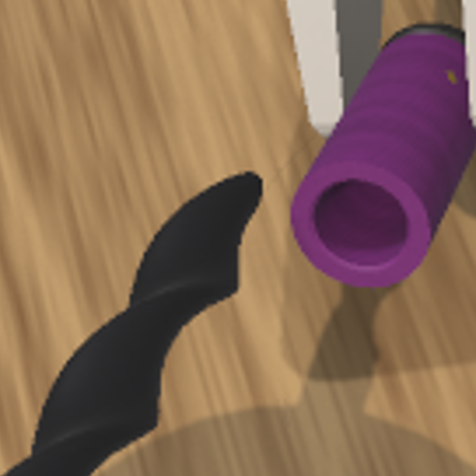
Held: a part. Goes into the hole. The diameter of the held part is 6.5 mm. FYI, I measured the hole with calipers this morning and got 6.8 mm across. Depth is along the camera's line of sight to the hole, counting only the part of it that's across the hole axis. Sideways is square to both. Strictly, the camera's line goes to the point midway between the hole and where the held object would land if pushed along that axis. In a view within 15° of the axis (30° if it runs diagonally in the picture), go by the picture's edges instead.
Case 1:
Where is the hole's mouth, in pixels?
[360, 225]
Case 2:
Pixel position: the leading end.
[234, 205]
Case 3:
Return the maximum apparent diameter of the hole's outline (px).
98
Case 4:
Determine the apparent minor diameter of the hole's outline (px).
81
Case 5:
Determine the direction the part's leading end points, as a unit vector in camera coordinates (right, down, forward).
[0.13, -0.53, 0.84]
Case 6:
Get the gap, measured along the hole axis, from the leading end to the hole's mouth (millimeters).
1.8
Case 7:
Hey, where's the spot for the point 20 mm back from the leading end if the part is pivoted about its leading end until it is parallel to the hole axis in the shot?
[136, 355]
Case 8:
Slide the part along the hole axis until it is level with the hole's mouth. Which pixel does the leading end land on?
[241, 193]
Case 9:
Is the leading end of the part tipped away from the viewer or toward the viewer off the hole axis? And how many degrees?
0°
